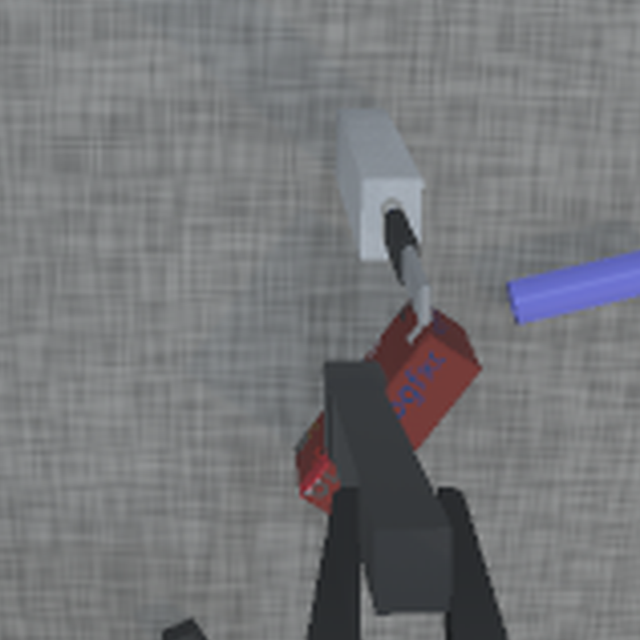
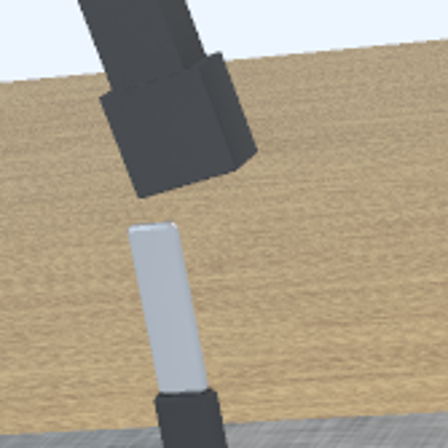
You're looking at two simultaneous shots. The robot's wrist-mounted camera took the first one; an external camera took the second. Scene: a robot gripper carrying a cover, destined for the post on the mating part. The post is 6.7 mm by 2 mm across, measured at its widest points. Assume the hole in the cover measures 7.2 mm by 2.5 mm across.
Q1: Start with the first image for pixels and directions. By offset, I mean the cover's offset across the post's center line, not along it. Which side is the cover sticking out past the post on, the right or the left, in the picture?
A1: left
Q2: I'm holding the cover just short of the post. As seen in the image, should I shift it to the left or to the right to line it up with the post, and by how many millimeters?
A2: To the right, 15.7 mm
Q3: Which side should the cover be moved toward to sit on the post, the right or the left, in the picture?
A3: right
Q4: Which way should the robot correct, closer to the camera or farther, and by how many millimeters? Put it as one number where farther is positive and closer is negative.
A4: -8.6 mm
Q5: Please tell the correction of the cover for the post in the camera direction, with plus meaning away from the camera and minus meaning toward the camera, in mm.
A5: -8.6 mm
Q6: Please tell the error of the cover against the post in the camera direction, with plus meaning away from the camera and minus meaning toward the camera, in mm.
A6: +8.6 mm
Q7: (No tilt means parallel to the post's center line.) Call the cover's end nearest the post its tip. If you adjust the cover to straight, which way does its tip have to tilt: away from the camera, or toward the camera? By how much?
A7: Toward the camera, 10 degrees
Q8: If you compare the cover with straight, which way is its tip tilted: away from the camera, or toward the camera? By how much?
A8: Away from the camera, 10 degrees
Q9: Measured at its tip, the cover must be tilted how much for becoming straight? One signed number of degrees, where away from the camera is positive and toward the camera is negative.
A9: -10°
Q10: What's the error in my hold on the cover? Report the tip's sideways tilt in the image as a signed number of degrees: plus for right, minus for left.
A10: -3°
